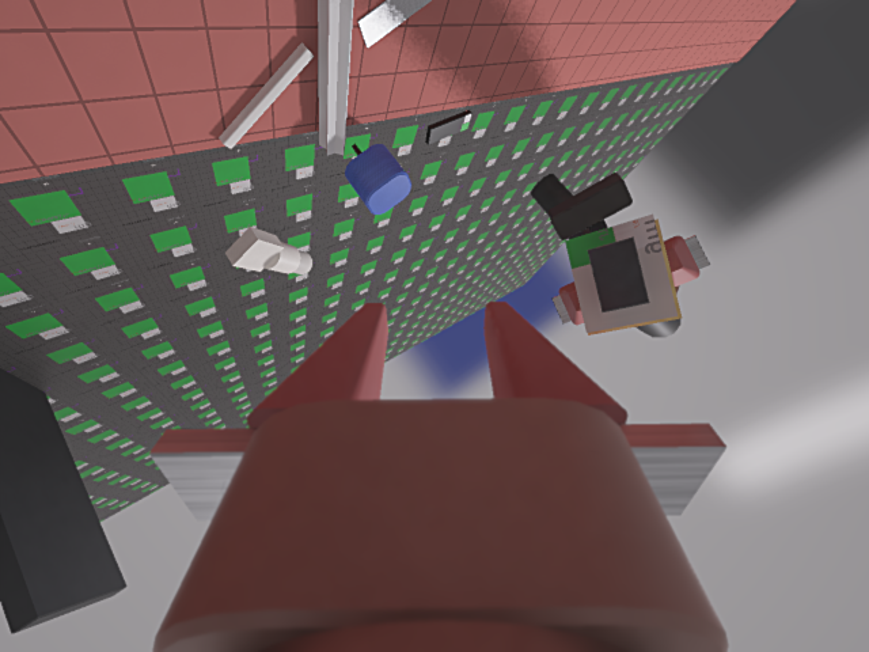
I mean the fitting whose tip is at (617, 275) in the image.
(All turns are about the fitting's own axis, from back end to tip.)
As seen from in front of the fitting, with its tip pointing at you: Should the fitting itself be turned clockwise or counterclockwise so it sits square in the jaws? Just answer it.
counterclockwise
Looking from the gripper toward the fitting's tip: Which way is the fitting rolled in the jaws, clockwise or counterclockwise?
counterclockwise
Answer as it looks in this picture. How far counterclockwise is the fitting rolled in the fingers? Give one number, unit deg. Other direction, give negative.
-11
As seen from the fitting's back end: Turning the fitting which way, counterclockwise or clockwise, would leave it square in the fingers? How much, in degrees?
11 deg clockwise
